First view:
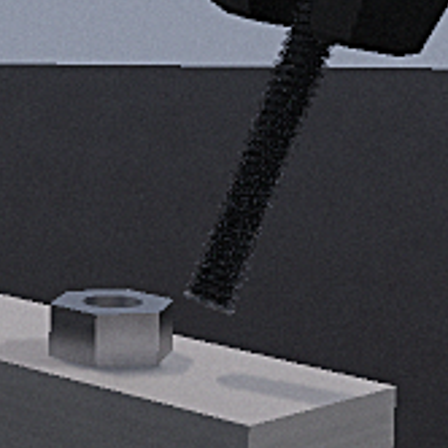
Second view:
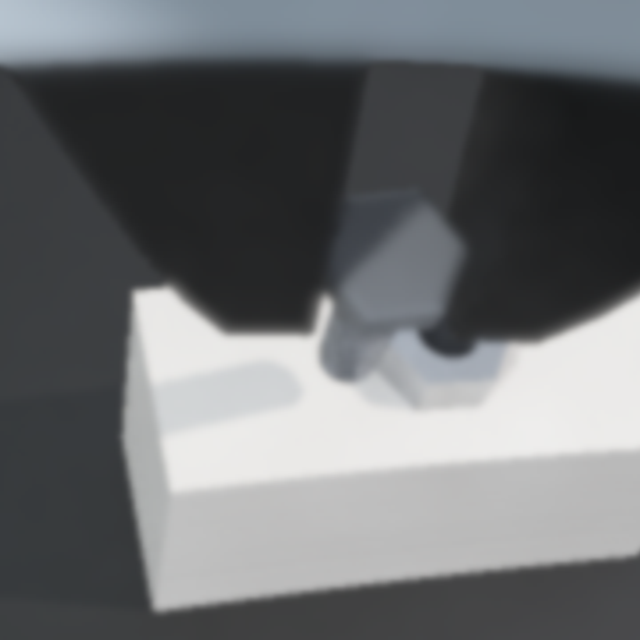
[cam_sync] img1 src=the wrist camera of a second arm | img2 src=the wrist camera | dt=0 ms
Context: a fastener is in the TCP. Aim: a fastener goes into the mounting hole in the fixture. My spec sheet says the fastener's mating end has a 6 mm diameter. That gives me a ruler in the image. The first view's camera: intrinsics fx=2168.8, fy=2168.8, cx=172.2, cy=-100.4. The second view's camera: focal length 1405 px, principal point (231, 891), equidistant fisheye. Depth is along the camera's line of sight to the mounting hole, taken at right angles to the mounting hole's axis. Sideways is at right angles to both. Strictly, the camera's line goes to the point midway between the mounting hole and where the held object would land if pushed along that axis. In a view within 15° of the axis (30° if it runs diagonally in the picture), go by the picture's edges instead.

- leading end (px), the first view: (206, 305)
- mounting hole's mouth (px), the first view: (112, 301)
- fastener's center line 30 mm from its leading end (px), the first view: (307, 47)
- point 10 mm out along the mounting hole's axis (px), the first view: (115, 211)
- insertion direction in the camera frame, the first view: [-0.03, 1.00, 0.02]
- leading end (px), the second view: (347, 356)
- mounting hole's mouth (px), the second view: (448, 330)
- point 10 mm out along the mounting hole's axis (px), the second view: (473, 277)
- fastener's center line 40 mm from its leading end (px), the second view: (393, 256)
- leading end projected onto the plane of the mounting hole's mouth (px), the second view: (345, 361)
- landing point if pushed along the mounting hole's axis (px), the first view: (206, 315)

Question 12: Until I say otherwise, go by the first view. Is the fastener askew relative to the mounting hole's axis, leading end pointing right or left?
left

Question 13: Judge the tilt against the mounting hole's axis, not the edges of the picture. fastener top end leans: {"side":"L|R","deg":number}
{"side":"R","deg":19.9}

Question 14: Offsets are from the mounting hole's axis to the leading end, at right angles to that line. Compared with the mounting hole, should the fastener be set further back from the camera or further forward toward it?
Further back

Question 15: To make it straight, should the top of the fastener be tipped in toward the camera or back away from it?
It should be tipped 8.6 degrees in toward the camera.

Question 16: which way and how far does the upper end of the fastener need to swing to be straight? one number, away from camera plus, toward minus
-8.6°

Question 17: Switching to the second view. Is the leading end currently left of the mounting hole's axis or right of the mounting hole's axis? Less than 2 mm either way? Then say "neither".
left
